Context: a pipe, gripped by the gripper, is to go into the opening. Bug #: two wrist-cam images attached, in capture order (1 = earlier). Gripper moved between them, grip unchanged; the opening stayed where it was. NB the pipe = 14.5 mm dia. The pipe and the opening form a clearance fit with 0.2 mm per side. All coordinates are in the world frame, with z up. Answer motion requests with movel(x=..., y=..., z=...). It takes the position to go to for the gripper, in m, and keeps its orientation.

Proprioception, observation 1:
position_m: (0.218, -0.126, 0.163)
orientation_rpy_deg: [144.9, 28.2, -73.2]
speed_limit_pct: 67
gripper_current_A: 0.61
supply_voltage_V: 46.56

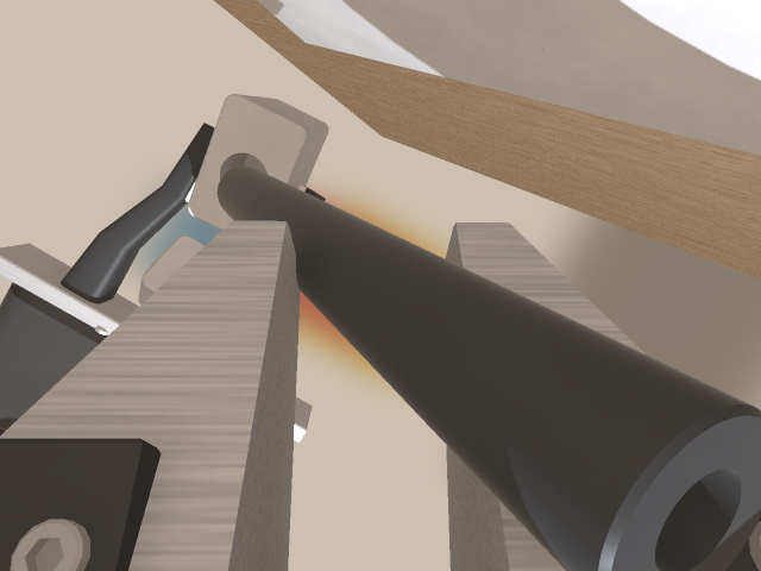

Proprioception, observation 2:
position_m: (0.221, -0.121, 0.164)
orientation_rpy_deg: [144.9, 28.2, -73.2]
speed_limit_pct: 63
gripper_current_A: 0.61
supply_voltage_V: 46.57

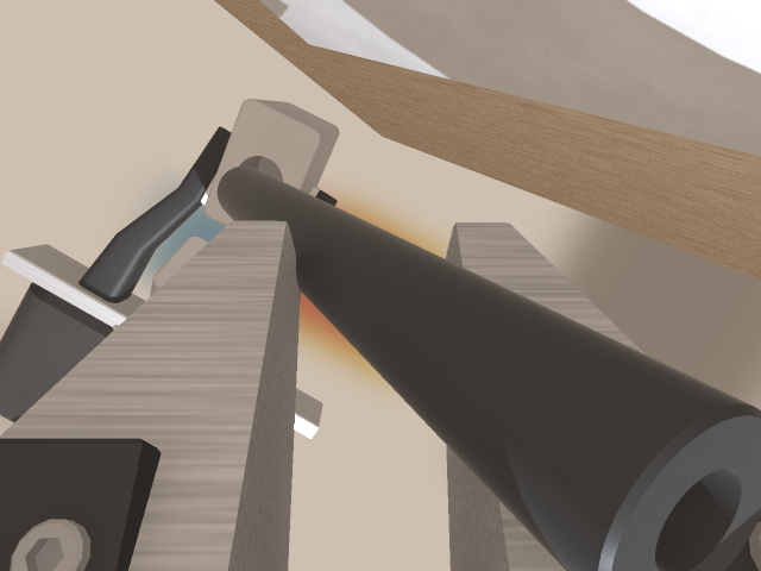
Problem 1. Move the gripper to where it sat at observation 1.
movel(x=0.218, y=-0.126, z=0.163)

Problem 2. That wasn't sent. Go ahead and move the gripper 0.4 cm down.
movel(x=0.221, y=-0.121, z=0.160)
